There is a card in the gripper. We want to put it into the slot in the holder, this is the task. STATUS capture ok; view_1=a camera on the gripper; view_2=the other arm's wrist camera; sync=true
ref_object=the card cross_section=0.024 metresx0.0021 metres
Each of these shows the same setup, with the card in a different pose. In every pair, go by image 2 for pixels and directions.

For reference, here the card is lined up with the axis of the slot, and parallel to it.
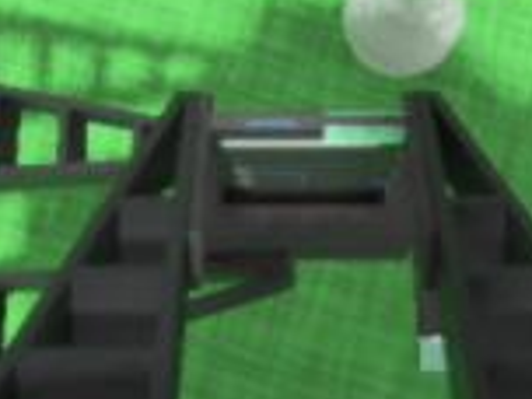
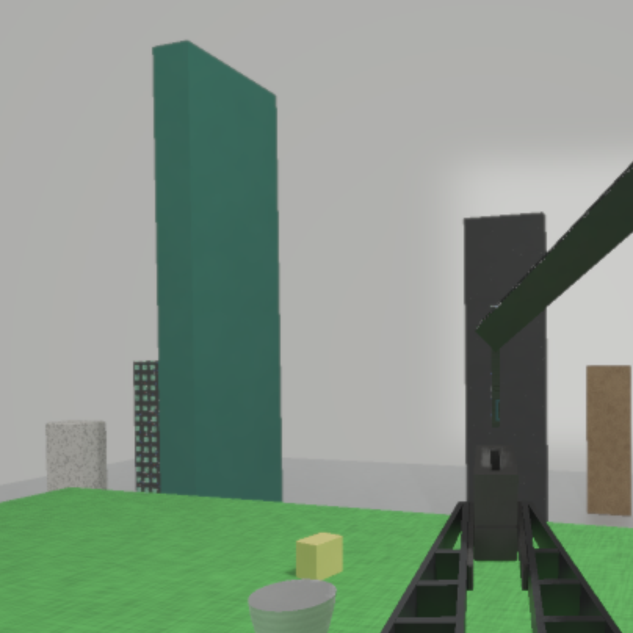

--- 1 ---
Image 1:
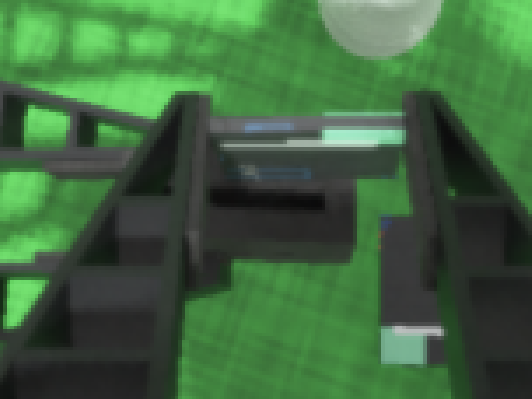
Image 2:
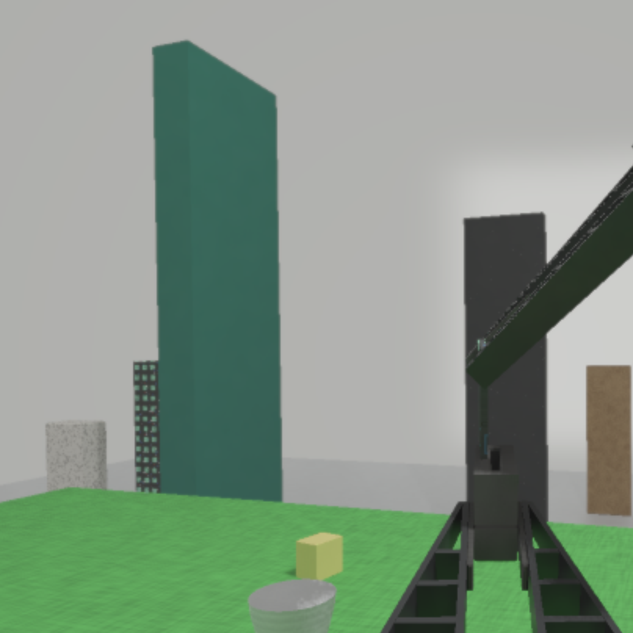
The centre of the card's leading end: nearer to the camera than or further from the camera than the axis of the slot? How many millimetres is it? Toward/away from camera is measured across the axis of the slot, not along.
10.2 mm further

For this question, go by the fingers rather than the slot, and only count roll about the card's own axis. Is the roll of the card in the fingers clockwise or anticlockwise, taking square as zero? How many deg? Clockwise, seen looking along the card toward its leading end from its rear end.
0°
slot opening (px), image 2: [495, 458]
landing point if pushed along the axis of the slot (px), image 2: [483, 450]

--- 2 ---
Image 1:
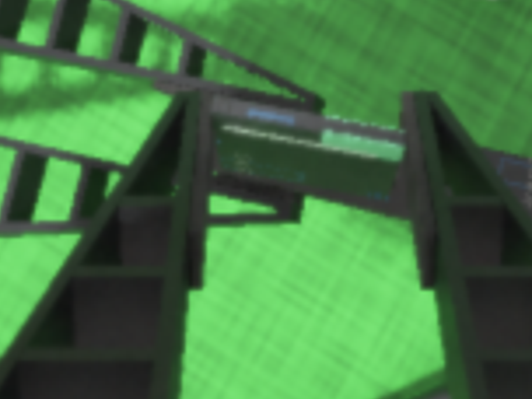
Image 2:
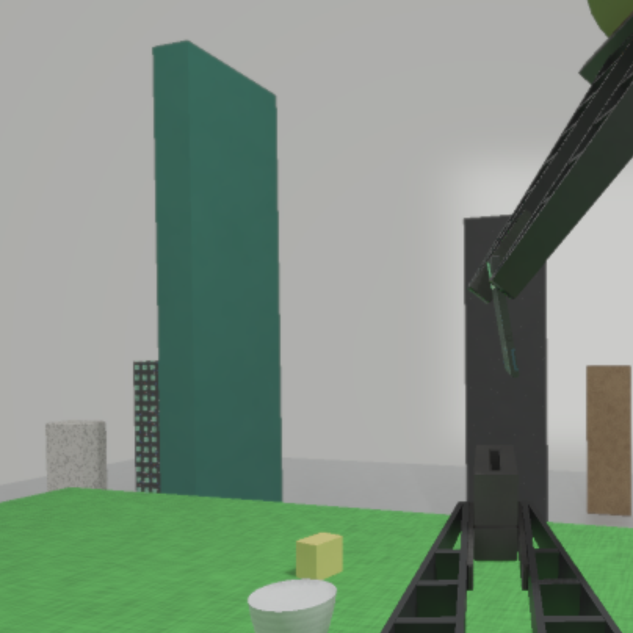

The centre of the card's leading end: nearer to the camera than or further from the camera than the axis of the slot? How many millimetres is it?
0.1 mm nearer

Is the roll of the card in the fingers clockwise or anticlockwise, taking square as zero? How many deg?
11° clockwise
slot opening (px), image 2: [495, 458]
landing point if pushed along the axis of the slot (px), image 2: [511, 458]
